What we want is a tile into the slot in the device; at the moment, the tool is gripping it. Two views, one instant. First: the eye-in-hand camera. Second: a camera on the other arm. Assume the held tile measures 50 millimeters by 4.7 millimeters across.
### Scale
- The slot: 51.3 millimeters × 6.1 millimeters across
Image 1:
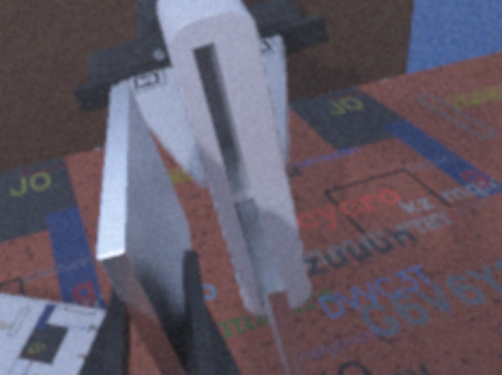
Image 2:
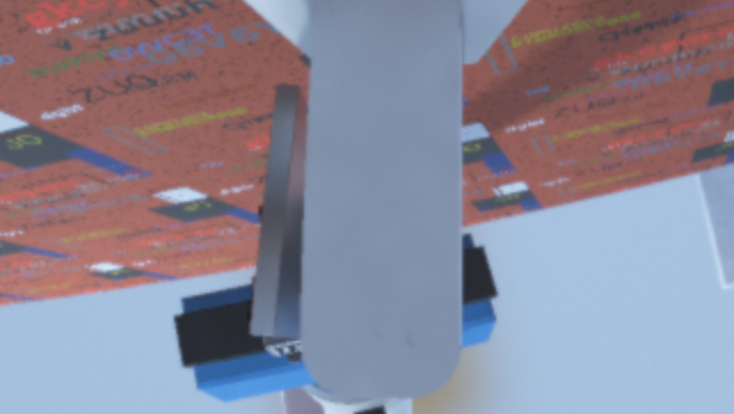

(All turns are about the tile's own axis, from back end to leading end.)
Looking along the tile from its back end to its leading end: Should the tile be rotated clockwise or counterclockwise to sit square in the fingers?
Clockwise

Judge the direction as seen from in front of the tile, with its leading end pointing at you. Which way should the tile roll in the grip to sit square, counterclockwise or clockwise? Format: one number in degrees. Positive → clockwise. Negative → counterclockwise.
-18

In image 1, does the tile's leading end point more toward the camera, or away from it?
Away

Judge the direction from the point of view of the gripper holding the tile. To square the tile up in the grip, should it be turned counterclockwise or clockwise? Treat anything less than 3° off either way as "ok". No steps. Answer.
Clockwise
